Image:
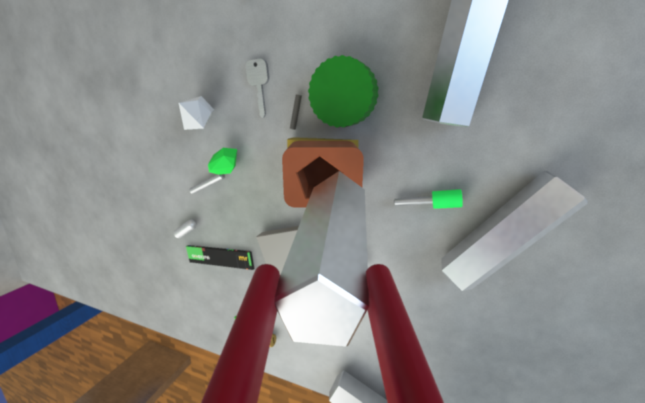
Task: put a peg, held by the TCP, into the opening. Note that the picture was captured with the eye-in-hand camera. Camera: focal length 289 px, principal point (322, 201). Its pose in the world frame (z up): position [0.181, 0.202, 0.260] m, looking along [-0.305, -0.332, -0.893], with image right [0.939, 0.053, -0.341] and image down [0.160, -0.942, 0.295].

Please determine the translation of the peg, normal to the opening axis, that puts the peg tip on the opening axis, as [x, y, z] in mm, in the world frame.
[-12.7, 2.1, 4.6]

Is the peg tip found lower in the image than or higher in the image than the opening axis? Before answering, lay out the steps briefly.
Tip at (338, 195), opening at (319, 179)
Gap along the axis ≈ 32.3 mm
Pushed straight in, it lands at (336, 183)
Its miss has a component of 3.5 px toward the bottom of the picture
Scale that way ≈ 1.23 px/mm
Offset = 3.5 / 1.23 = 2.8 mm
So: lower

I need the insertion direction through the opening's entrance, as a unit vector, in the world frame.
[-0.34, -0.02, -0.94]

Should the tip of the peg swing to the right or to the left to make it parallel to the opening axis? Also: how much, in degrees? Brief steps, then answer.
Tip at (338, 195)
50 mm back along its center line: (332, 233)
If it were straight, that would be at (344, 223)
The difference has a component of 11.2 px to the left
At about 1.91 px/mm, that's 11.2 / 1.91 = 5.9 mm
Its tail end leans asin(5.9 / 50) = 7° that way, so its tip points to the right
So: 7° left

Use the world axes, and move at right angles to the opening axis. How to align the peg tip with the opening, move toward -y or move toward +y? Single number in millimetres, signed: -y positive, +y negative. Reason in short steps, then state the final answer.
Move to the right ≈ -13.4 mm, along [0.94, 0.05, -0.34]
Move toward the bottom of the picture ≈ -2.8 mm, along [0.06, -1.00, 0.00]
y: -13.4 × 0.05 + -2.8 × -1.0 = 2.1 mm
So: -2.1

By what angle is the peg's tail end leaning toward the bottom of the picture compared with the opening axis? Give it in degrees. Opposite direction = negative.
7

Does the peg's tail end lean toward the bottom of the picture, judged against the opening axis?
yes
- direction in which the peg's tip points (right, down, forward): [0.12, -0.42, 0.90]
